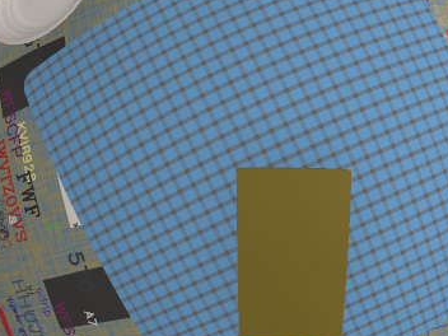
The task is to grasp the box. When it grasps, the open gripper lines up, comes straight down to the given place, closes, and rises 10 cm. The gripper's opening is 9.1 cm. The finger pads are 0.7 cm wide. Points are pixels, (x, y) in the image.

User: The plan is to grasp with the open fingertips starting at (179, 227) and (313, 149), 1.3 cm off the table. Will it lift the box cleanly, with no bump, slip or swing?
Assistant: No
